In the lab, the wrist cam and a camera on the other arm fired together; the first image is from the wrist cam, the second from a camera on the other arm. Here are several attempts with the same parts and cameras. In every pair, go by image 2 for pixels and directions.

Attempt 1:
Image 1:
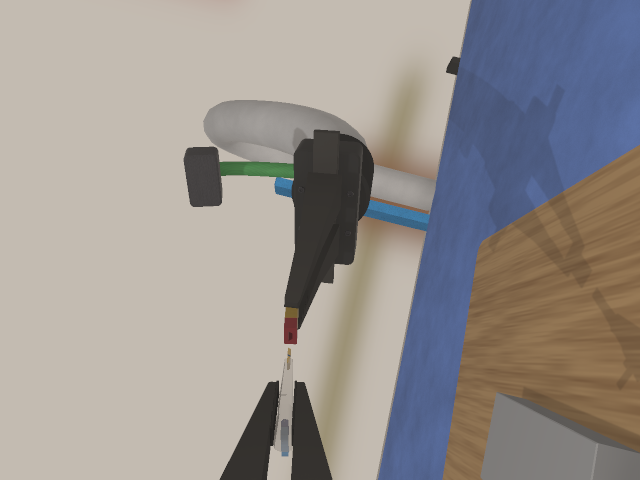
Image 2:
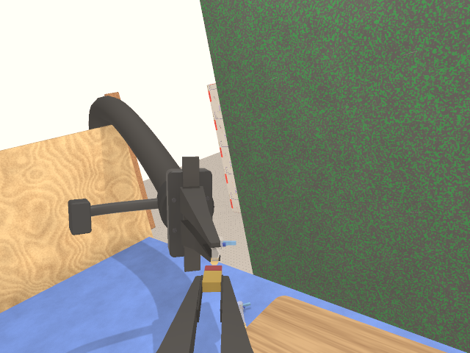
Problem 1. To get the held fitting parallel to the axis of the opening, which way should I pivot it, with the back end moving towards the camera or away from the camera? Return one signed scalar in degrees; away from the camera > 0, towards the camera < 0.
0
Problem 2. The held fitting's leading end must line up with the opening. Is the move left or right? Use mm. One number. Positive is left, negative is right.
0
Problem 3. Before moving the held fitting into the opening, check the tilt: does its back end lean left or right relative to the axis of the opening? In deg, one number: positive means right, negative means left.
0
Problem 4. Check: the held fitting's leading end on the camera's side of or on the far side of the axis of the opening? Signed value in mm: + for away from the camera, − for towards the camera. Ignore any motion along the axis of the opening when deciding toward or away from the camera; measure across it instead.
0
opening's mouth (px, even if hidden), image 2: (213, 270)

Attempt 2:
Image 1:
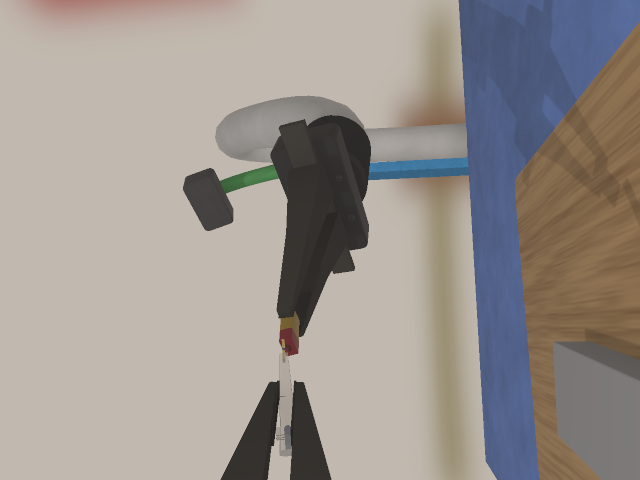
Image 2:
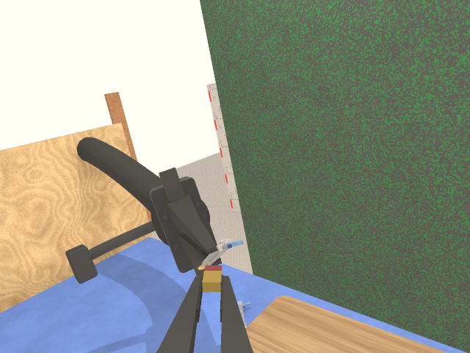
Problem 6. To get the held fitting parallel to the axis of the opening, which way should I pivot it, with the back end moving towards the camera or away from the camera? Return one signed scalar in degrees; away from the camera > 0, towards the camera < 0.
5
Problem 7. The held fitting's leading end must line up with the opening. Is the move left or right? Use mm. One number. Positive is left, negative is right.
-8
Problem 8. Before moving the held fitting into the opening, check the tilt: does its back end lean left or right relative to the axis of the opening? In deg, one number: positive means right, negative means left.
19
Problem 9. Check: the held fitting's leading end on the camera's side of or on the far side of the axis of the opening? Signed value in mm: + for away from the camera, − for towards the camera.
2
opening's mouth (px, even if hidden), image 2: (213, 270)

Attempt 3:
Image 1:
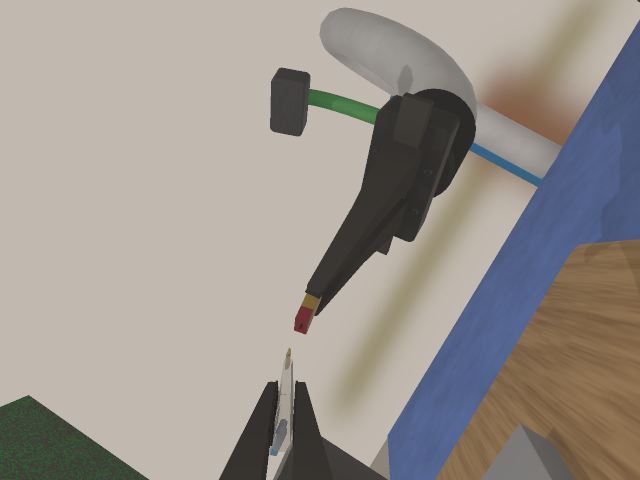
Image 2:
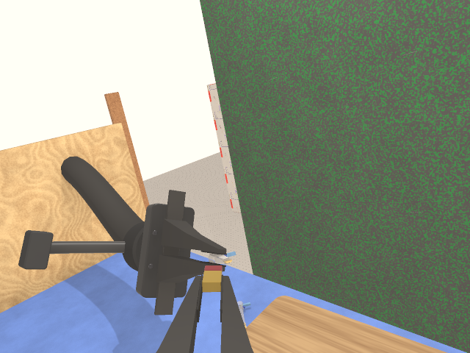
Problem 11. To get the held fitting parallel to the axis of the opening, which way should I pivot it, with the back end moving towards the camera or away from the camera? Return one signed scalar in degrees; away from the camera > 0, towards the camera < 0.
-18
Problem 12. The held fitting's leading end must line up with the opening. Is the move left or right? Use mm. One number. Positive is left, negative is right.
10
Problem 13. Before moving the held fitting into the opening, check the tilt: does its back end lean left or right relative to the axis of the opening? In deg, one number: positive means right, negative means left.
-12
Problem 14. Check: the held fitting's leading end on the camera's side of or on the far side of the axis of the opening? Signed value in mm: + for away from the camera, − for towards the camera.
-3
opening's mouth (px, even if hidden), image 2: (213, 270)

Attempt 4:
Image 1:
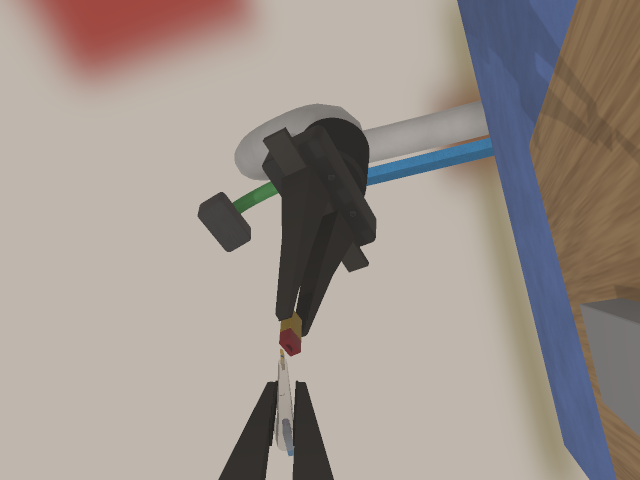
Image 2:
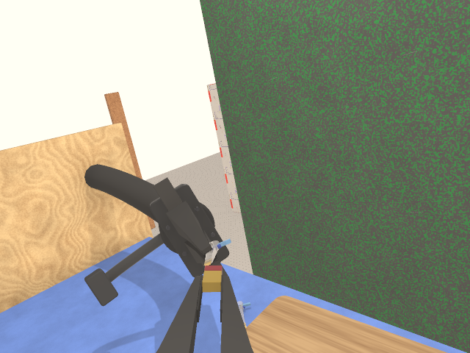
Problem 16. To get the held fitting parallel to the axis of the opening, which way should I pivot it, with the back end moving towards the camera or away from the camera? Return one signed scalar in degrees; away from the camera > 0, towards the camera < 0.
-5
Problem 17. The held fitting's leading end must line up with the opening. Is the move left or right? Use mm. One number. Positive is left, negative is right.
-4
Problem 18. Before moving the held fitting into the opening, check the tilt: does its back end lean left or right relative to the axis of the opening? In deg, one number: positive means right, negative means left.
2
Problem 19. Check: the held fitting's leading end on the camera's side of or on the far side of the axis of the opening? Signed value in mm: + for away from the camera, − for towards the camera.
-1
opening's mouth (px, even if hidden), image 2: (213, 270)

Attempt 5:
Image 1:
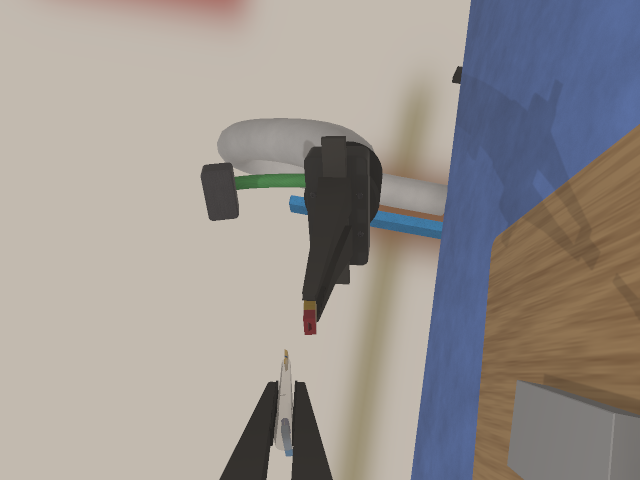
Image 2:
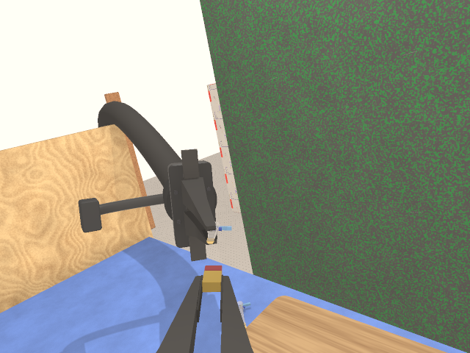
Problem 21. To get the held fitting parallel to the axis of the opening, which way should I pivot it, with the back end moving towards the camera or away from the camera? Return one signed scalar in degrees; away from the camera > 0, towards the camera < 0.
-2
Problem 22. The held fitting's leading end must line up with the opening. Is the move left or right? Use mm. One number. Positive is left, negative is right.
-5
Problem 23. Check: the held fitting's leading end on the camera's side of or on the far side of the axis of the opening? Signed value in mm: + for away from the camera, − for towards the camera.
-10
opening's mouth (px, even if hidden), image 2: (213, 270)
